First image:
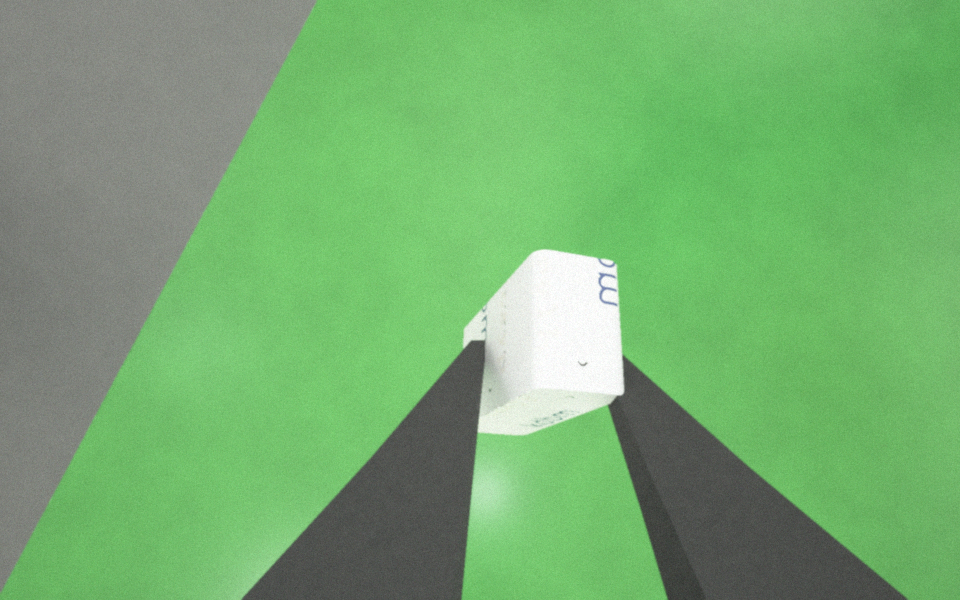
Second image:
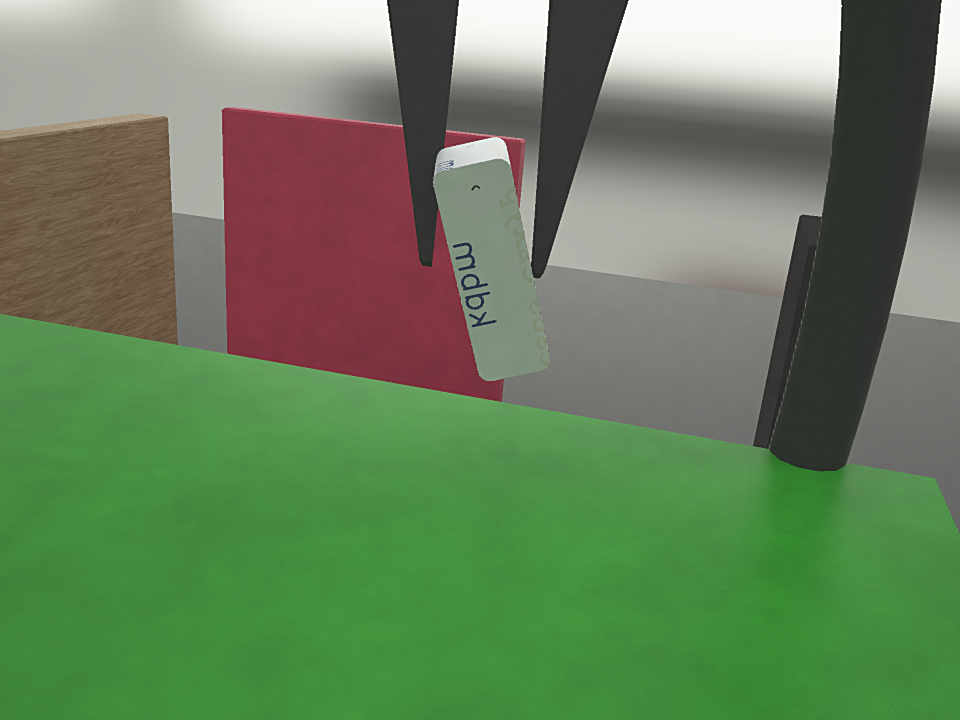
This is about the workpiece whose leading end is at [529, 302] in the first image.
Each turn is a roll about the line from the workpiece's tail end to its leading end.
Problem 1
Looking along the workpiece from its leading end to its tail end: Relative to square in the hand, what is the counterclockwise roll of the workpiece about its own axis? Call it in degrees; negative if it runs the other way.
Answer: 19
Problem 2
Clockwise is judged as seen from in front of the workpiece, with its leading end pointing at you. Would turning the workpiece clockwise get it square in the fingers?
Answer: Yes
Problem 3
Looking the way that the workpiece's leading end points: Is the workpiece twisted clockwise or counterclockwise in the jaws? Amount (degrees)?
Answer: 19 deg clockwise
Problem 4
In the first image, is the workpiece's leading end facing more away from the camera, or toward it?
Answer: Away
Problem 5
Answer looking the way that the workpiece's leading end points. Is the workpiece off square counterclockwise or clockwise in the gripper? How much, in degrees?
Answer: 19 deg clockwise
